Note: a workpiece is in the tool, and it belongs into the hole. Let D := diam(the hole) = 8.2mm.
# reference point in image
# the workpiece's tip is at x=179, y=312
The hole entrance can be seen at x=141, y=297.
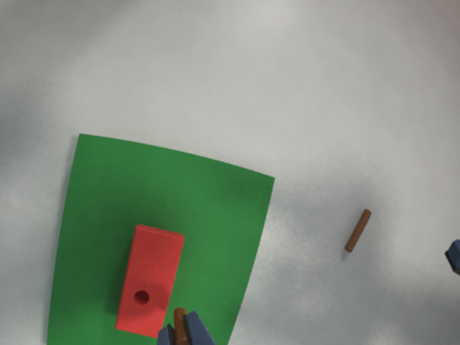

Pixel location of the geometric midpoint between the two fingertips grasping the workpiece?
x=180, y=325

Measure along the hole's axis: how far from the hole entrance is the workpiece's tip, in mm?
7.3 mm

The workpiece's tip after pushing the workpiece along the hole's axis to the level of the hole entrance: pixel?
x=179, y=307

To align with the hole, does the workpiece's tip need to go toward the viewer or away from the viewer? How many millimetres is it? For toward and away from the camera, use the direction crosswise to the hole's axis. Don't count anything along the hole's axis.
4.5 mm toward
